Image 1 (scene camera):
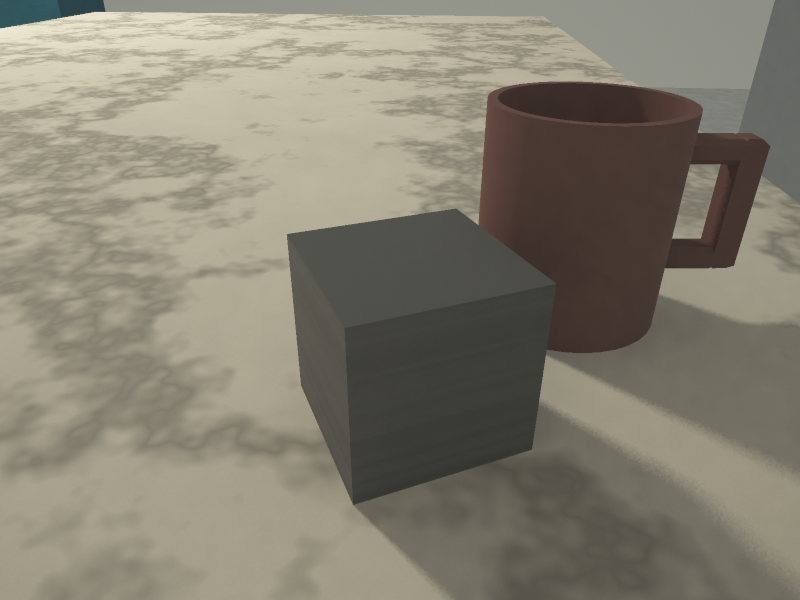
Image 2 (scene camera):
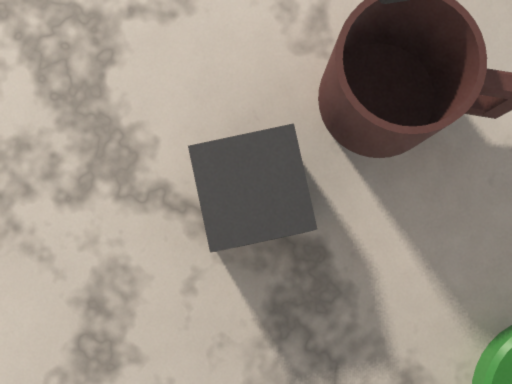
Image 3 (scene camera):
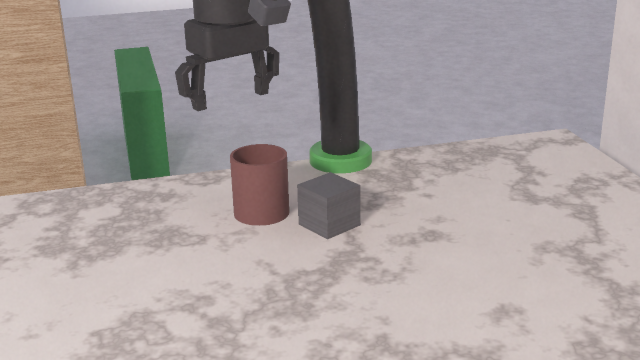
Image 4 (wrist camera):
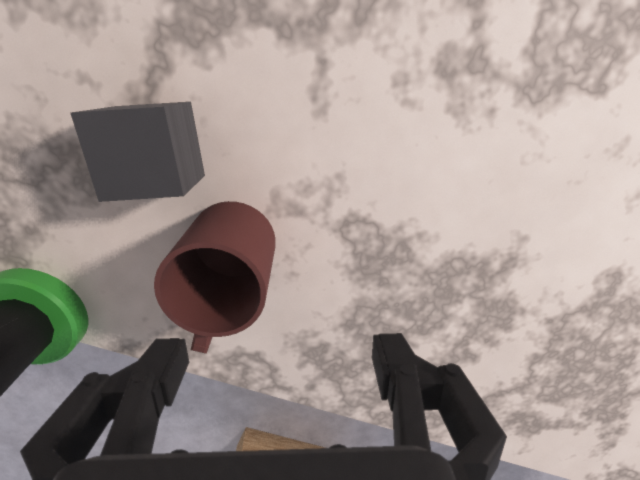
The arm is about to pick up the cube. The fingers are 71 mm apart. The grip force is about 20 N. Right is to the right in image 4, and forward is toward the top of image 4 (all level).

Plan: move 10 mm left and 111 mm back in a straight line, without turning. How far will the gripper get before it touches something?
All the way
